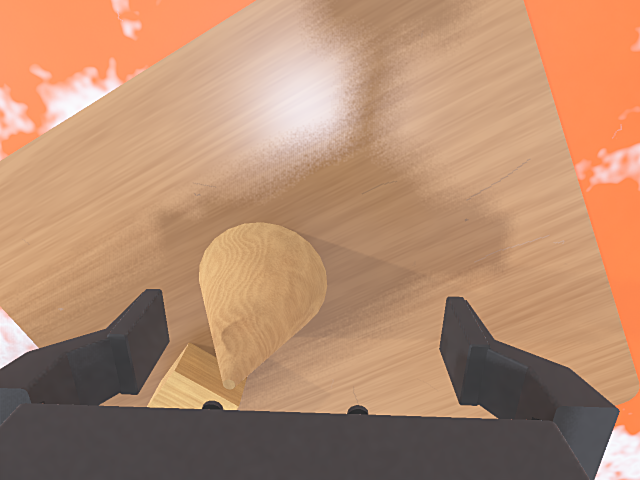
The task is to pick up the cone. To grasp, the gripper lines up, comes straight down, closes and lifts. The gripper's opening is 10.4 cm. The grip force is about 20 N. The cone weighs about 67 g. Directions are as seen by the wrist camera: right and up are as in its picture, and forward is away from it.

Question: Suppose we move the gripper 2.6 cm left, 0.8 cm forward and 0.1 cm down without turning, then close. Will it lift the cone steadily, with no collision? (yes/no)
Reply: no
